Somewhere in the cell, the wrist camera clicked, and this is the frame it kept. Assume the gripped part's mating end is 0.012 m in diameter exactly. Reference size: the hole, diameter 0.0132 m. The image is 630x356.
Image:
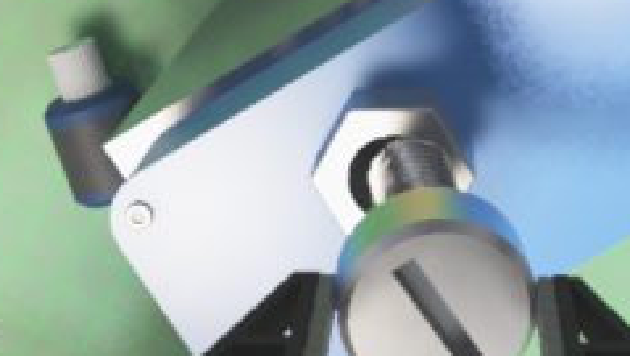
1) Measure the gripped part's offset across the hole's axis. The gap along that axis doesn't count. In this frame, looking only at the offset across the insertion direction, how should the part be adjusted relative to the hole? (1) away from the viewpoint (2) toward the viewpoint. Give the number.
1

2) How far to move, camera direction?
1.6 mm away from the camera.

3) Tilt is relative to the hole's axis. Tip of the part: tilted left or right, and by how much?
Left by 6°

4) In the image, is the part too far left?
No

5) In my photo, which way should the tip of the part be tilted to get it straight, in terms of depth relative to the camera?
Away from the camera

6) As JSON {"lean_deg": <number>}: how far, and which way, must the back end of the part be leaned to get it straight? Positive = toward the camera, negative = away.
{"lean_deg": 3}

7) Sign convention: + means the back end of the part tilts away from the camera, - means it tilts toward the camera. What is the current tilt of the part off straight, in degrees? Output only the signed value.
+3
